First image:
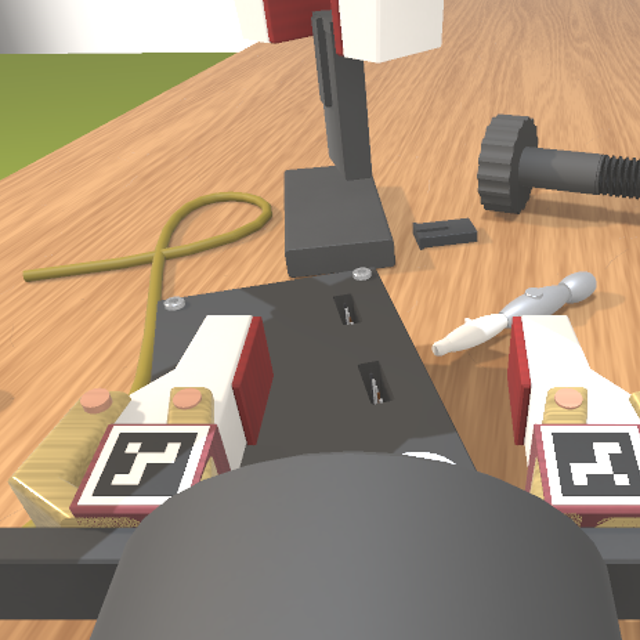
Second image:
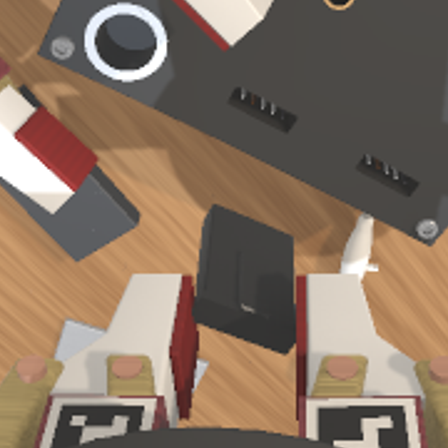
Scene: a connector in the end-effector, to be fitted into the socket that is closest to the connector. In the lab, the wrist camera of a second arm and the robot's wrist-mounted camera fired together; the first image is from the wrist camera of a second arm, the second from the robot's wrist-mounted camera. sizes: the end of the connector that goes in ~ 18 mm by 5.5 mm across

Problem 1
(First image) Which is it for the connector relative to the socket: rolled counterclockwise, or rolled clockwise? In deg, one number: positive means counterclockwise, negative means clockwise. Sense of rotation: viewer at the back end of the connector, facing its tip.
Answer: 2
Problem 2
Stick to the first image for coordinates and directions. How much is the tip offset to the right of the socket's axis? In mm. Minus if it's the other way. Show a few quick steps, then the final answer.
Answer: Tip at (349, 167), socket at (375, 381)
Gap along the axis ≈ 56.4 mm
Pushed straight in, it lands at (372, 387)
Its miss has a component of 3.8 px left
Scale that way ≈ 3.96 px/mm
Offset = 3.8 / 3.96 = 1.0 mm
So: -1.0
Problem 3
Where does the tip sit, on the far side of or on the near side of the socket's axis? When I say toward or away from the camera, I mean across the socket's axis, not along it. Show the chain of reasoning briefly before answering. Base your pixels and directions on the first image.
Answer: The first image: tip at (349, 167), socket at (375, 381)
The second image: tip at (248, 228), socket at (262, 110)
Let g be the gap along the axis, d the offset away from the first image's camera, and s the offset to the right in the first image
s ≈ -0.9 mm
In the first image it looks 44.7 mm out along the axis: 0.82 g + 0.58 d = 44.7
In the second image it looks -1.4 mm across the axis (right is positive): 0.82 d - 0.58 s = -1.4
Solving: g = 56.2 mm, d = -2.3 mm
So: Near side
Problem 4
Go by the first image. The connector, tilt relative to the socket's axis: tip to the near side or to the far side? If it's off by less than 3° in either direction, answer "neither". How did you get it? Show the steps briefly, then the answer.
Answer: If it were straight, the connector would be seen about 72° from end-on
It's seen about 74° from end-on
Its back end leans 74 - 72 = 2° to the far side, so its tip points to the near side
So: neither
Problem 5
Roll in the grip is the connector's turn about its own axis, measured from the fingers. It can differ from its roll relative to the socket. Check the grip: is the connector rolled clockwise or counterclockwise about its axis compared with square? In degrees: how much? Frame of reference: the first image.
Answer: 29° clockwise
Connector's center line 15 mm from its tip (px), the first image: (342, 91)
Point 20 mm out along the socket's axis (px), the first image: (368, 313)
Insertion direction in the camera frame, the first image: [0.03, 0.83, 0.56]
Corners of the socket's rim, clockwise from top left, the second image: (236, 85), (298, 117), (287, 134), (225, 103)
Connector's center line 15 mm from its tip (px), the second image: (246, 277)
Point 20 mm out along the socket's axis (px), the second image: (260, 148)
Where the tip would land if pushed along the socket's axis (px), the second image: (257, 102)
